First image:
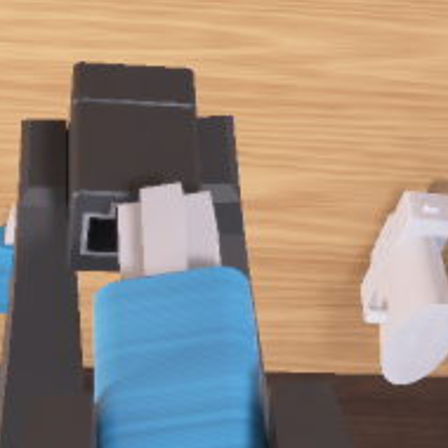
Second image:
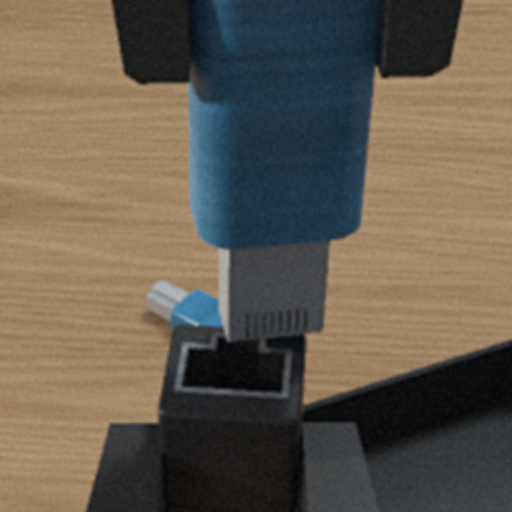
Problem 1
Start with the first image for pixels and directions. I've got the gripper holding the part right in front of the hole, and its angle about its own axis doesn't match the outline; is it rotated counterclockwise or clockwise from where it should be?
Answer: It's rotated 15.7° counterclockwise from where it should be.
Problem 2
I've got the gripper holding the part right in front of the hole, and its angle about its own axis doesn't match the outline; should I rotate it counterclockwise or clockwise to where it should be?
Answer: Rotate it 15.7° clockwise.
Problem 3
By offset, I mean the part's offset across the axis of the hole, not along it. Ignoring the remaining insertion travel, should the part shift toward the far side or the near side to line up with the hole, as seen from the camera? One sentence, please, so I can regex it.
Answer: It should shift toward the far side.
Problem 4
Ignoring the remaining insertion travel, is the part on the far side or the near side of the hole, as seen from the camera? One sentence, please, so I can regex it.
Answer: It is on the near side.
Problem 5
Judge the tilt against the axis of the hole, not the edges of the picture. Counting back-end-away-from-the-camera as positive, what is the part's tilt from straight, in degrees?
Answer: -3.4 degrees
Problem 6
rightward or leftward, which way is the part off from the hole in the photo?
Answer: rightward
